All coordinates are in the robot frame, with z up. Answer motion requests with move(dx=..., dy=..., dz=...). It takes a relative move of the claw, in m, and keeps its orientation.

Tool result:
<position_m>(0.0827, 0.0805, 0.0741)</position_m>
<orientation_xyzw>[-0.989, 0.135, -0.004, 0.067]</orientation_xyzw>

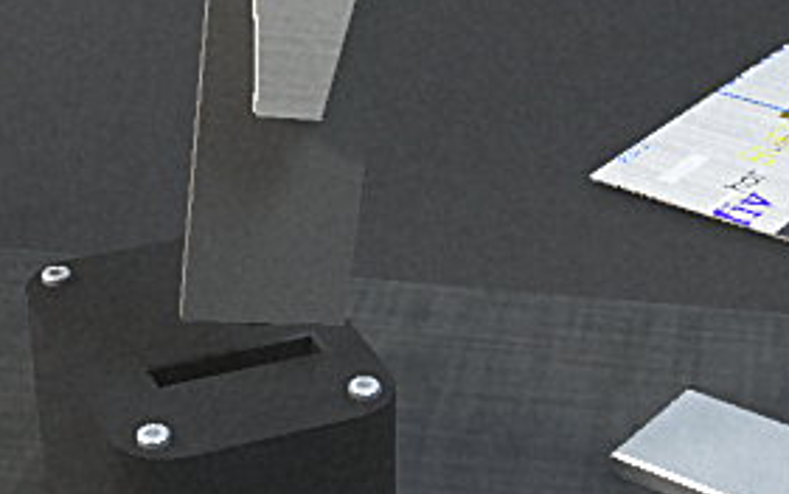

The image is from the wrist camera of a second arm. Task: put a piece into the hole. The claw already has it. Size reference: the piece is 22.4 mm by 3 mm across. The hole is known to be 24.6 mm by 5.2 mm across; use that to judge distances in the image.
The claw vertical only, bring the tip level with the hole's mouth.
move(dx=0.0000, dy=0.0000, dz=-0.0098)
